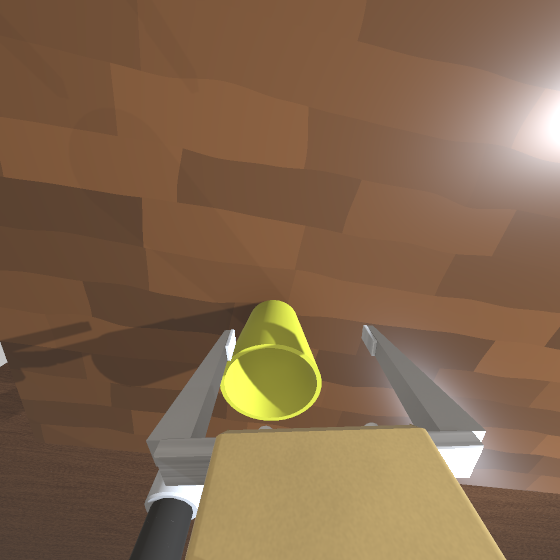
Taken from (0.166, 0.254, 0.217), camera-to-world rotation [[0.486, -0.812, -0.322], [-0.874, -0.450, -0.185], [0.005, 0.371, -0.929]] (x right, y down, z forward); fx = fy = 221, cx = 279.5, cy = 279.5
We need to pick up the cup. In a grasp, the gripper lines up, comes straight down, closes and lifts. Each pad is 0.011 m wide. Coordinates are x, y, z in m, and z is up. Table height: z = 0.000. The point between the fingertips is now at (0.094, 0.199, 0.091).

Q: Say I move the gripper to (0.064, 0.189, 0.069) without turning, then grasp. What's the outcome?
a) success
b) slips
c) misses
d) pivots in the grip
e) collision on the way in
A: e

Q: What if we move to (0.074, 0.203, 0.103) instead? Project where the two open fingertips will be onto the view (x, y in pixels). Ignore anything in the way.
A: (213, 367) and (345, 362)

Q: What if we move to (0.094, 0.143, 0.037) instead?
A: (299, 324) and (389, 321)

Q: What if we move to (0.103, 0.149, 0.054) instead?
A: (299, 325) and (399, 322)

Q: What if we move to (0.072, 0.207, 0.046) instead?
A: (226, 319) and (322, 316)

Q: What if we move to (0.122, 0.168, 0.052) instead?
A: (292, 297) and (396, 294)

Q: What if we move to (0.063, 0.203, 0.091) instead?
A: (212, 365) and (331, 361)

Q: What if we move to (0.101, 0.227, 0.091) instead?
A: (201, 310) and (334, 306)

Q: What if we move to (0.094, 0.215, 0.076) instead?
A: (218, 314) and (337, 310)
